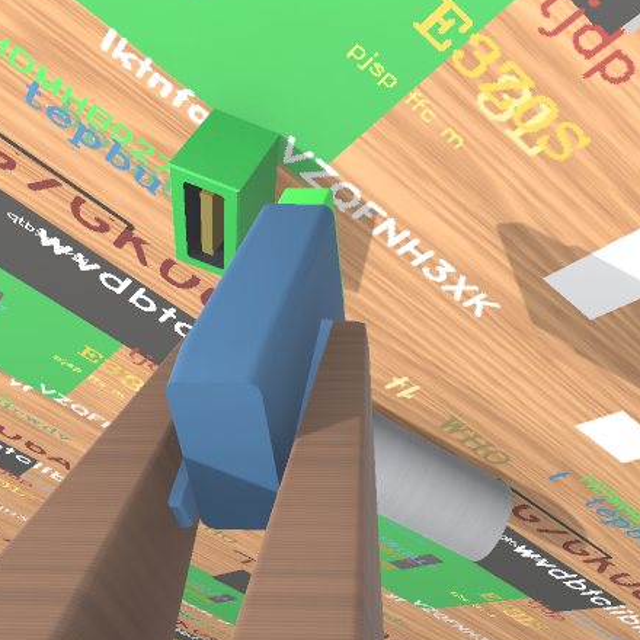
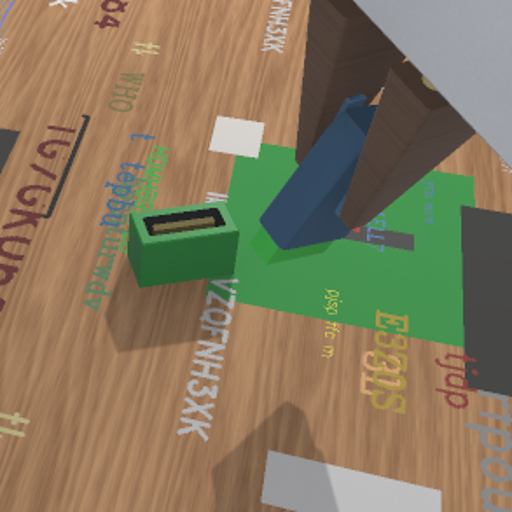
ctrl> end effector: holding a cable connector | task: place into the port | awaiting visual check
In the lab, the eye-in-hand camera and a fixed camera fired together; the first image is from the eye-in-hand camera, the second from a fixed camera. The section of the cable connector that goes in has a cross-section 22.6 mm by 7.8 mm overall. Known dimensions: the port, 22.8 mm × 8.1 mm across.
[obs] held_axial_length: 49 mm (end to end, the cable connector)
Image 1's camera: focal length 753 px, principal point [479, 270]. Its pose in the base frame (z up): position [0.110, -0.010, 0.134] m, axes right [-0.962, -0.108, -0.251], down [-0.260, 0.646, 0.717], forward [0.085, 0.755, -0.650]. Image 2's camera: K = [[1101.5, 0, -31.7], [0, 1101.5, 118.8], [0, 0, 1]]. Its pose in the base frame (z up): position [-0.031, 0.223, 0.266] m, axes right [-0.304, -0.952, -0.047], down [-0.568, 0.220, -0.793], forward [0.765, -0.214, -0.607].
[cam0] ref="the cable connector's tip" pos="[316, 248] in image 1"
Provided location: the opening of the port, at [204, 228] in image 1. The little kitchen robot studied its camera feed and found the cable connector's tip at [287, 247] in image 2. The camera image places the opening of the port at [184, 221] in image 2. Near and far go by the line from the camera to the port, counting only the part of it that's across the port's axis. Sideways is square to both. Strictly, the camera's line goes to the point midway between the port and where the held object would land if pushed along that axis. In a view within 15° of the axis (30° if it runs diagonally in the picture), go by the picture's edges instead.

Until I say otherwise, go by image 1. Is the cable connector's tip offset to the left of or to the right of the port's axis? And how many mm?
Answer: 18.4 mm right
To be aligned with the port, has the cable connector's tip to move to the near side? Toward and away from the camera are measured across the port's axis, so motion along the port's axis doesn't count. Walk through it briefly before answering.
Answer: Image 1: tip at [316, 248], port at [204, 228]
Image 2: tip at [287, 247], port at [184, 221]
Let g be the gap along the axis, d the offset away from image 1's camera, and s the offset to the right in image 1
s ≈ 18.4 mm
In image 1 it looks -7.2 mm out along the axis: 0.83 g + 0.56 d - 0.04 s = -7.2
In image 2 it looks 27.5 mm across the axis (right is positive): -1.0 d + 0.06 s = 27.5
Solving: g = 10.0 mm, d = -26.4 mm
Answer: No
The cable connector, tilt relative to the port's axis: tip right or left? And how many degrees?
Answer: 2° left
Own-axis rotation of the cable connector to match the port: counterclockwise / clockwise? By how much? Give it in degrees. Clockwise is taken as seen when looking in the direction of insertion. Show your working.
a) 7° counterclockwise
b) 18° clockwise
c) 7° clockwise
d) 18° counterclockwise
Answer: Across its tip, its midline runs from [293, 248] to [339, 248]
Matched to the port, that would run from [293, 242] to [338, 255]
So it's rolled about 18° counterclockwise
Answer: b
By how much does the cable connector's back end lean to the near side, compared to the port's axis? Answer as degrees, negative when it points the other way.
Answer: 21
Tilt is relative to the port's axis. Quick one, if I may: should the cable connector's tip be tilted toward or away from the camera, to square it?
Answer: Toward
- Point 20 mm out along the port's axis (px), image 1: [150, 304]
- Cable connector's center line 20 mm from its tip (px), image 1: [288, 315]
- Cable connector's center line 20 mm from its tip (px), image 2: [325, 198]
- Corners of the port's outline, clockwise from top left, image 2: [141, 217], [217, 207], [226, 225], [149, 236]
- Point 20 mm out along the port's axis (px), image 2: [189, 168]
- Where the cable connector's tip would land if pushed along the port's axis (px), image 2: [282, 274]
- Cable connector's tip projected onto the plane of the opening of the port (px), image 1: [338, 209]
